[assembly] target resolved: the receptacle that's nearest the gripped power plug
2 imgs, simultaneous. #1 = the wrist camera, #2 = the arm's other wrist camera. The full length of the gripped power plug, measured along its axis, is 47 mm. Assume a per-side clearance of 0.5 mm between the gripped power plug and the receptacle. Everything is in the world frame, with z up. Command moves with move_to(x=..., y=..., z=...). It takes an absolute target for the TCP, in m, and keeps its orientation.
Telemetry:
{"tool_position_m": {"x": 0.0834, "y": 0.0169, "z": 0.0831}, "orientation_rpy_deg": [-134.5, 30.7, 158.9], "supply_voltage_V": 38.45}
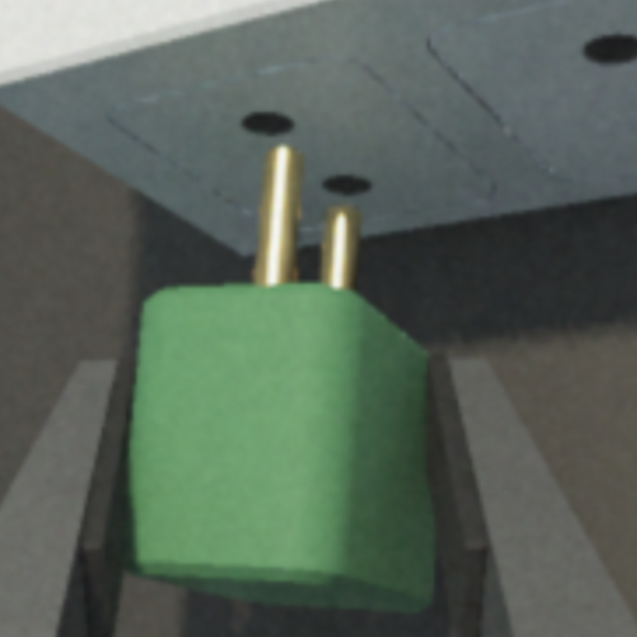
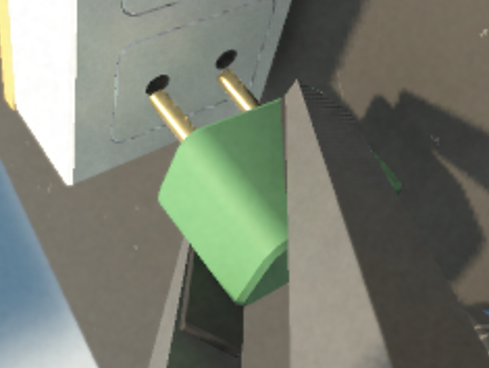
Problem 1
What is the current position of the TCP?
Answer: {"x": 0.0834, "y": 0.0169, "z": 0.0831}
